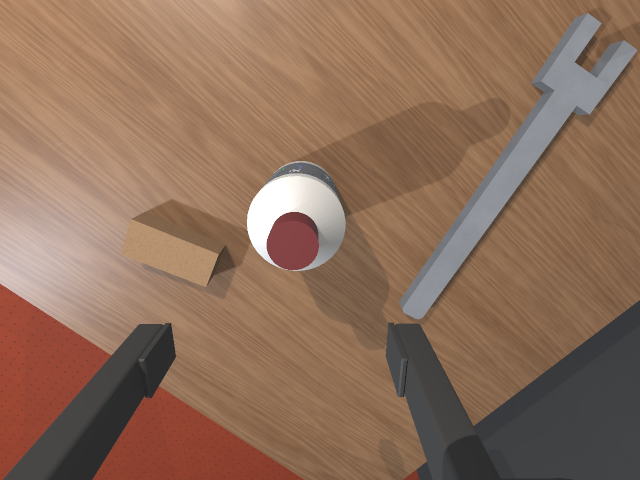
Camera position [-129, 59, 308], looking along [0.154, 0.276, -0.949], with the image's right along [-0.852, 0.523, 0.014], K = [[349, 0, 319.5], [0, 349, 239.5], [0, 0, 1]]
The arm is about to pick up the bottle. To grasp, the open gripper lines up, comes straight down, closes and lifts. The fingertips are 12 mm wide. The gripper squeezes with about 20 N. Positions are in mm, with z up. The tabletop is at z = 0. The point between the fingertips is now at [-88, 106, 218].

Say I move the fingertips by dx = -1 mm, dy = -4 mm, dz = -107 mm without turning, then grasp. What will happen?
It's held firmly, and lifts cleanly.

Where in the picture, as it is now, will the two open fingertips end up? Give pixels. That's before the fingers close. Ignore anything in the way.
[240, 227] and [349, 228]

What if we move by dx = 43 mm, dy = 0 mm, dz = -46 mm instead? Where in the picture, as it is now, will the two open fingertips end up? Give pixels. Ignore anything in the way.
[137, 322] and [281, 322]

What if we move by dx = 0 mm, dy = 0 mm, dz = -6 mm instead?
[181, 328] and [382, 328]

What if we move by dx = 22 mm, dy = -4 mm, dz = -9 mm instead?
[124, 346] and [316, 345]

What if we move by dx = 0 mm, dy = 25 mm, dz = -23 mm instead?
[238, 352] and [405, 352]

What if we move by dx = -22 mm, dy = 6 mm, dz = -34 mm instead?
[262, 273] and [426, 273]

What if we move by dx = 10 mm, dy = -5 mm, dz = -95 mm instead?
[218, 241] and [332, 241]
